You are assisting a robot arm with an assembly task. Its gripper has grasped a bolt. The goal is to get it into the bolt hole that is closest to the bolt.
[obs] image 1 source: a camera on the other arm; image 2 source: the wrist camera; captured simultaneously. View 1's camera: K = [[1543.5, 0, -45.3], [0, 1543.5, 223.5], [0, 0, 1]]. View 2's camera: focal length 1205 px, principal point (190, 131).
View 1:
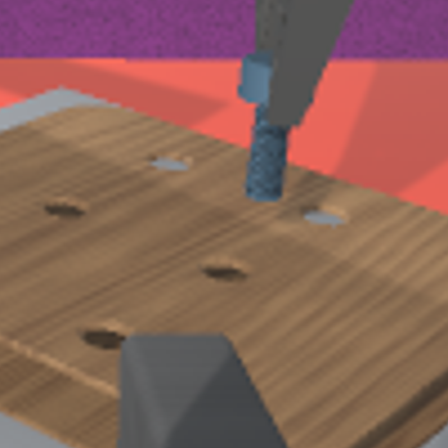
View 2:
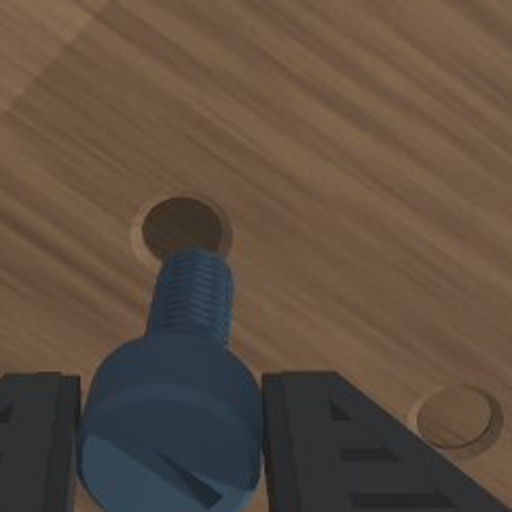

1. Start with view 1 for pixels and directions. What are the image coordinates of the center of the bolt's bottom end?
(262, 196)
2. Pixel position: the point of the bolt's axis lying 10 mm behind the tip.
(268, 149)
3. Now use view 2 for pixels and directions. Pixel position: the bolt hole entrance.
(181, 236)
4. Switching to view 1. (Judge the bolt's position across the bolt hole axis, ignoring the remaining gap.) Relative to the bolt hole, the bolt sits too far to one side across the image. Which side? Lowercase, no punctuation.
right
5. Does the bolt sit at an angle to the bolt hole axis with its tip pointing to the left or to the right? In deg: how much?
right, 1°
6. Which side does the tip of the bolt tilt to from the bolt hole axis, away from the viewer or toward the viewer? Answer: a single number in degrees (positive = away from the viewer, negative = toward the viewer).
-4
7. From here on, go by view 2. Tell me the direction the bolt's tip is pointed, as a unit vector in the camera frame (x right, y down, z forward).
[0.09, -0.41, 0.91]
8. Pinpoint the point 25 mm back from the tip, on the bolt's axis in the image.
(170, 437)
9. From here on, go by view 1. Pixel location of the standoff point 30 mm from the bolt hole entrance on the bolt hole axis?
(245, 137)
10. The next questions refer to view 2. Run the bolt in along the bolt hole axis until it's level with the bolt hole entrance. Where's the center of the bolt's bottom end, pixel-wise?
(198, 198)
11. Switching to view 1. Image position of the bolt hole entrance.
(226, 268)
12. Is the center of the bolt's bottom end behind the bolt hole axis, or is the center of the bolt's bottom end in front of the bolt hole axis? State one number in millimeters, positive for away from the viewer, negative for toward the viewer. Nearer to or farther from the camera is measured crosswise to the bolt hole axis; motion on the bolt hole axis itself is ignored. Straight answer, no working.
-1
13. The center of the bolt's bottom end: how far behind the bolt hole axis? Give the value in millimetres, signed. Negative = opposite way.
-1
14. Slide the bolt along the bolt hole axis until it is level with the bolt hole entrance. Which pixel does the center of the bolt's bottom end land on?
(250, 274)
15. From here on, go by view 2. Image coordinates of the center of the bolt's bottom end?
(196, 279)
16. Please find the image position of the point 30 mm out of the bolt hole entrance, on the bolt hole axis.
(173, 389)
